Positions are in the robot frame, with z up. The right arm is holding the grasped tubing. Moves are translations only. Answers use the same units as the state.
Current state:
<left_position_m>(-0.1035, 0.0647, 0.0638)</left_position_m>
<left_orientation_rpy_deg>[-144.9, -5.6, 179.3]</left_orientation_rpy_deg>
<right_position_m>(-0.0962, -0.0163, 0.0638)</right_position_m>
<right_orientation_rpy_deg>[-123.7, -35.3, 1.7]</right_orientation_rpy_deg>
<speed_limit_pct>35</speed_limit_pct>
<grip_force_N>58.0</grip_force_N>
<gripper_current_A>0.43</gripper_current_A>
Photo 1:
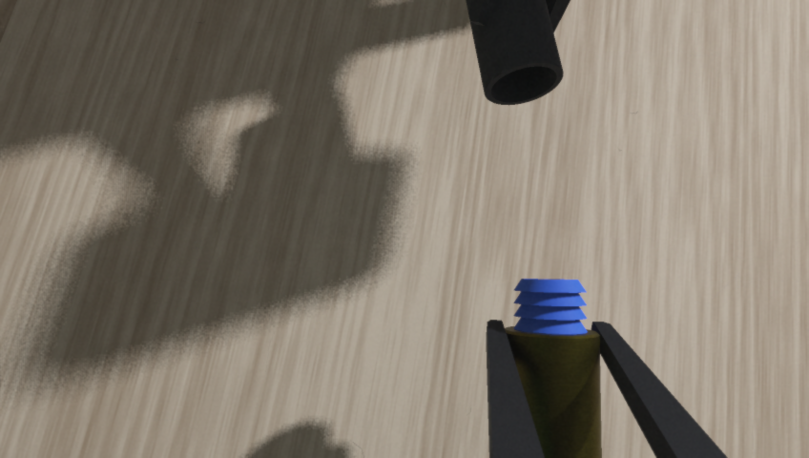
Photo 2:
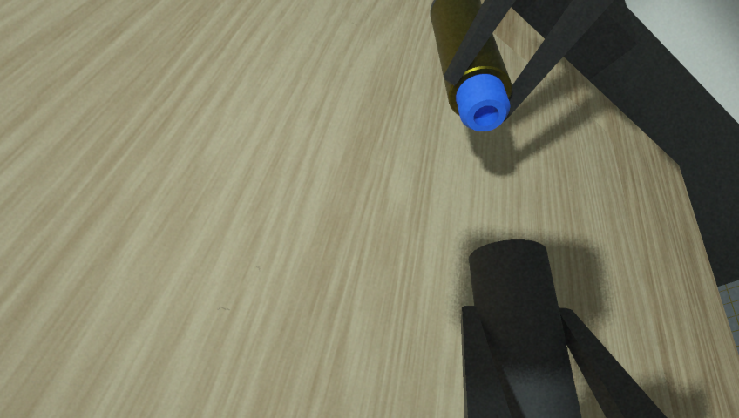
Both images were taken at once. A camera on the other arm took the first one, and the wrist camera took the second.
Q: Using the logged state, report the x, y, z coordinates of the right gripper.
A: (-0.0962, -0.0163, 0.0638)
